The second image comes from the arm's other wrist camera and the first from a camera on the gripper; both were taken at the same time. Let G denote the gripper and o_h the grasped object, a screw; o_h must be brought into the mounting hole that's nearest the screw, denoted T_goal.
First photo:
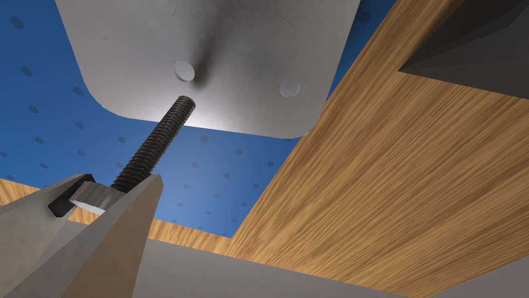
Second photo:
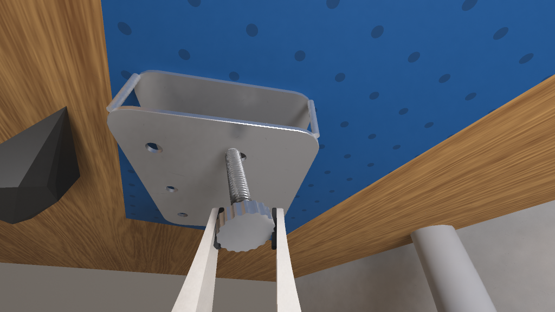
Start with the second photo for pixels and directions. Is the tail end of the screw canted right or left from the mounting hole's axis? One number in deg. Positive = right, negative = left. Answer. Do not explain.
10

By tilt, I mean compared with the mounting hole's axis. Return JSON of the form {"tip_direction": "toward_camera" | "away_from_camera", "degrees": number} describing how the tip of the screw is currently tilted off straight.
{"tip_direction": "away_from_camera", "degrees": 21}

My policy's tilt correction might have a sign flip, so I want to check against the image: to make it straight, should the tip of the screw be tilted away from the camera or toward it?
The tip should be tilted toward the camera.

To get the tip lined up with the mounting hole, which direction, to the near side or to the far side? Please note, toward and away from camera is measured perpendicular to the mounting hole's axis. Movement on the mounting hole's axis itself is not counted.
Far side

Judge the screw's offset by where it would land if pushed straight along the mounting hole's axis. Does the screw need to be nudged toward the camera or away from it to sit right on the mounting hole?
Away from it

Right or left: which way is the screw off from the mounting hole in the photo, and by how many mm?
Left, 4.3 mm

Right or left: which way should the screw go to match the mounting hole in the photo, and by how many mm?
Right, 4.3 mm
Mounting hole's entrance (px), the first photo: (184, 71)
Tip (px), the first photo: (187, 102)
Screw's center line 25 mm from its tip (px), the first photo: (162, 137)
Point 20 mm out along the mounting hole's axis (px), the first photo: (169, 83)
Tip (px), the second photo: (232, 154)
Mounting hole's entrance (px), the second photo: (238, 157)
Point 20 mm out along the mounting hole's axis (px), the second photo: (235, 180)
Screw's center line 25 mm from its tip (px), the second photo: (236, 177)
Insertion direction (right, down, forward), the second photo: [0.00, -0.78, 0.62]
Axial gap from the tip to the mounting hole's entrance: 8.5 mm
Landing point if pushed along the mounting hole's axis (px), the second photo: (234, 144)
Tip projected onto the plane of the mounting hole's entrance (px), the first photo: (192, 96)

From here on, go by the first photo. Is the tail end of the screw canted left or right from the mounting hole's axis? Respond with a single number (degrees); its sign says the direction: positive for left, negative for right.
15

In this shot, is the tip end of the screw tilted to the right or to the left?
It's tilted to the right.
